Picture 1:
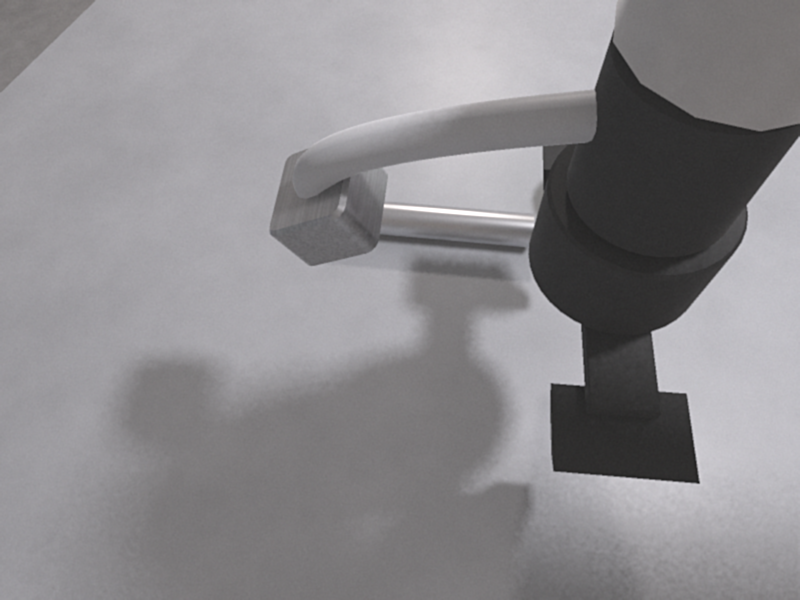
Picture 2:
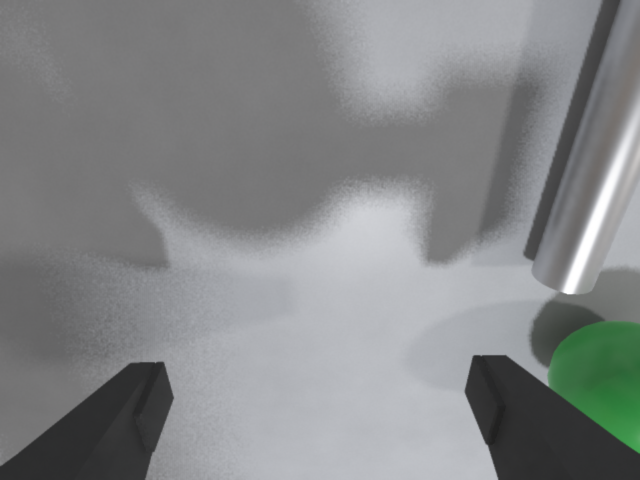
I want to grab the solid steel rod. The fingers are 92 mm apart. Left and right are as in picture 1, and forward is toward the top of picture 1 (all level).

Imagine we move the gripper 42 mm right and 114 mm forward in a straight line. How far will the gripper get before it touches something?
About 52 mm
